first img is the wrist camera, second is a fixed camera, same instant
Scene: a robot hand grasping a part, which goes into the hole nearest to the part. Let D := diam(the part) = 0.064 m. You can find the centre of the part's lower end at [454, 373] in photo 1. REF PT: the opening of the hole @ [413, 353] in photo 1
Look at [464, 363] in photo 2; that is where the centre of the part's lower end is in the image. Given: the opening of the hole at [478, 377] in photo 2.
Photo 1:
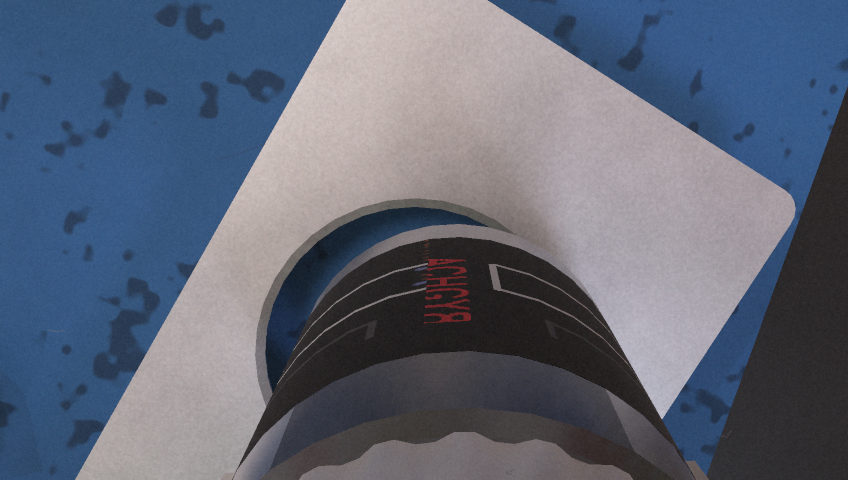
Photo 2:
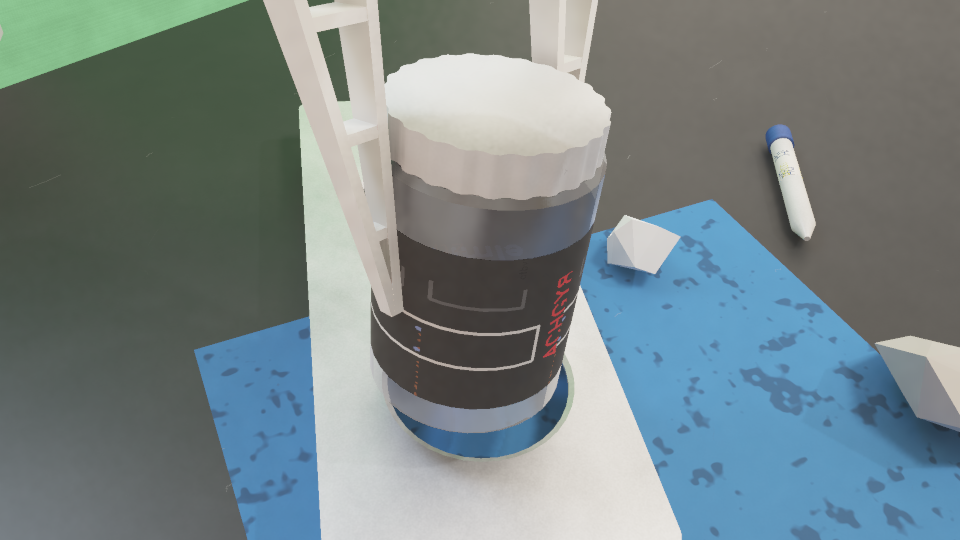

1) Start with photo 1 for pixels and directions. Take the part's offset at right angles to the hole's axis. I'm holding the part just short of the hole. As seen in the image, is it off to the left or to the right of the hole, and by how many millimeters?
To the right, 7 mm
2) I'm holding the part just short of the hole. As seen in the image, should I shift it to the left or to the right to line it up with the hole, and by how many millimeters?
To the left, 7 mm
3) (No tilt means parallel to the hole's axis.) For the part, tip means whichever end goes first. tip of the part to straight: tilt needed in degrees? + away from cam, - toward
+2°
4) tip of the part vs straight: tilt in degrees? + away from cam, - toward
-2°
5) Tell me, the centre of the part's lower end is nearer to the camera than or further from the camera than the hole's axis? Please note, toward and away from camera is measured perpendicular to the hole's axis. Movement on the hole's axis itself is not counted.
Further
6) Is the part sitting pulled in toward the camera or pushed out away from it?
Pushed out away from the camera, 2 mm.
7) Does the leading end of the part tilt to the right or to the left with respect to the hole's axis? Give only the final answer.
Right
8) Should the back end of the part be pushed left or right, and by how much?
Right, 7°
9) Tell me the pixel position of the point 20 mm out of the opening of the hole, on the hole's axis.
[420, 385]
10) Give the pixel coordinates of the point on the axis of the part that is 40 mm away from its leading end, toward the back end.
[458, 474]
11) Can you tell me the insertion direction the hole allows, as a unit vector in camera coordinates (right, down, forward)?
[-0.08, -0.18, 0.98]
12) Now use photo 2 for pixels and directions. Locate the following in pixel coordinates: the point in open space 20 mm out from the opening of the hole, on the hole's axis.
[482, 340]
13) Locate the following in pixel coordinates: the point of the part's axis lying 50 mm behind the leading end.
[479, 244]
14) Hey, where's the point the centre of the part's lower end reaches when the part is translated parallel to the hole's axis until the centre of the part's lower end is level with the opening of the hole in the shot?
[462, 387]
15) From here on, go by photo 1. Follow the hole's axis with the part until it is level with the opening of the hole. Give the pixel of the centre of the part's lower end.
[447, 353]
